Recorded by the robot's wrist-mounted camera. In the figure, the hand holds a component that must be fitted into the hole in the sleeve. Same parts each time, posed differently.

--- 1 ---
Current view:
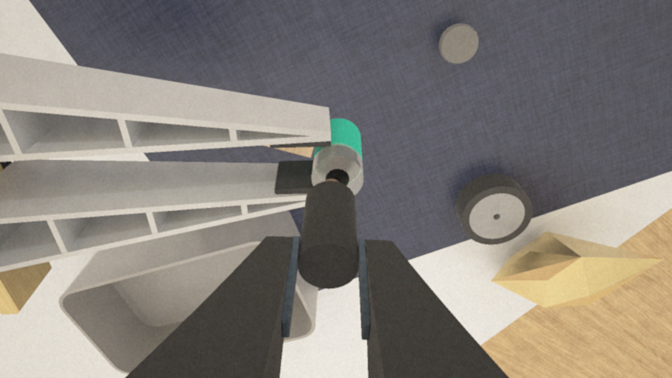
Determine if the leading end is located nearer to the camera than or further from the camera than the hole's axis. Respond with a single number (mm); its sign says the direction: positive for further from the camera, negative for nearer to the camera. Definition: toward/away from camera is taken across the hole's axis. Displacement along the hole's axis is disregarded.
-0.1

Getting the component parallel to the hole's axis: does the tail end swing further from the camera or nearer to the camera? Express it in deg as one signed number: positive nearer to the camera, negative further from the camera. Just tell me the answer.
0

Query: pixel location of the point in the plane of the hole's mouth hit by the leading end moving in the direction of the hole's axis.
(331, 178)

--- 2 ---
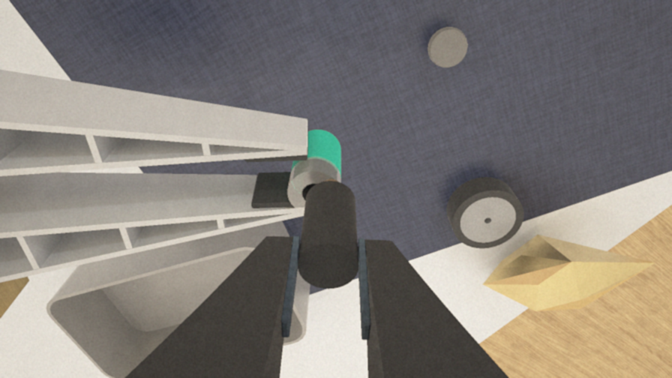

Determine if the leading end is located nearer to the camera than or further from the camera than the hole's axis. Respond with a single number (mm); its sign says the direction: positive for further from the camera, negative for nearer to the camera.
-2.3

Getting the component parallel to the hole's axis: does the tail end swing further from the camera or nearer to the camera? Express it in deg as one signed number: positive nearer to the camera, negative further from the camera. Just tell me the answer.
0

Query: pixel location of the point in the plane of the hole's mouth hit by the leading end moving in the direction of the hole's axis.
(331, 187)

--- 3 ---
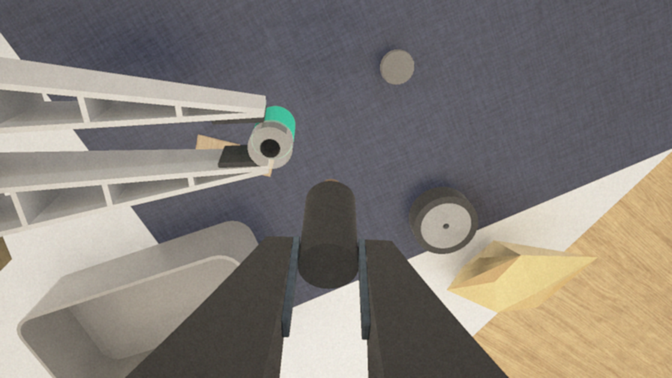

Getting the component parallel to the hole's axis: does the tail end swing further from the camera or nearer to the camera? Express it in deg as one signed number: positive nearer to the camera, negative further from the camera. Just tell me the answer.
7

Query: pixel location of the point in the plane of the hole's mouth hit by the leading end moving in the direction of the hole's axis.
(327, 149)

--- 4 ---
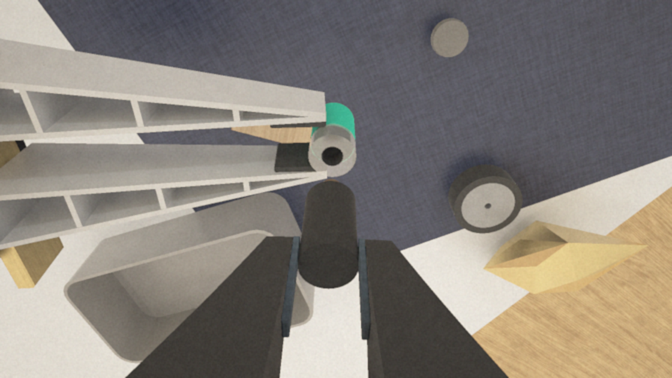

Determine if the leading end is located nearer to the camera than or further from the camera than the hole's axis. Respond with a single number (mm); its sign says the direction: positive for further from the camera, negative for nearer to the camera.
0.1

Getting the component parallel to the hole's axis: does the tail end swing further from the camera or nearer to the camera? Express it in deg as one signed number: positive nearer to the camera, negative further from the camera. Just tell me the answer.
0

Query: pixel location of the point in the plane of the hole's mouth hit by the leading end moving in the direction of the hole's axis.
(332, 156)

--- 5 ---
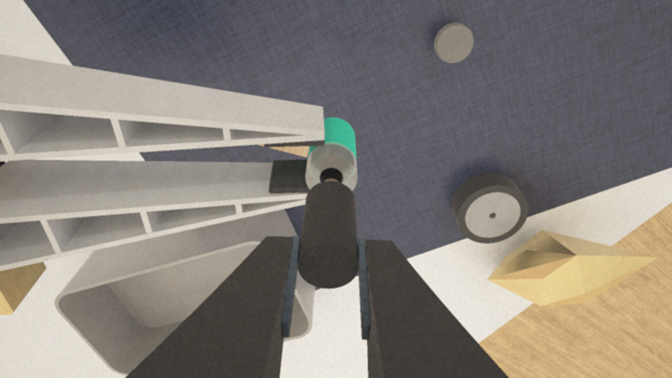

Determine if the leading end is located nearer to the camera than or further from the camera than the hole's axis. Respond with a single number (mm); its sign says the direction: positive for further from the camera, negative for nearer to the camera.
0.0

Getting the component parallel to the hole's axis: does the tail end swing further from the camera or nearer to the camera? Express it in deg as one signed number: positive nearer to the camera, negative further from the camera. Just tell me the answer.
0

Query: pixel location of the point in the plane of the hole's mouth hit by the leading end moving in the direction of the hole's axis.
(331, 178)

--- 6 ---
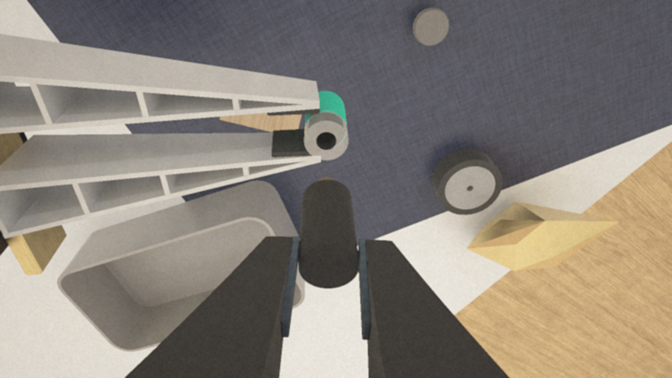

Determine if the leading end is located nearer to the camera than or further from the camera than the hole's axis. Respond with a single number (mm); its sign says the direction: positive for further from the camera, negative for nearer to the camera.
-1.5

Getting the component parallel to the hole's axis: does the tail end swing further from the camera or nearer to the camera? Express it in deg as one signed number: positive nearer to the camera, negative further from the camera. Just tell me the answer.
0

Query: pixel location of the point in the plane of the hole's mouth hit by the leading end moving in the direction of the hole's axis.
(325, 136)
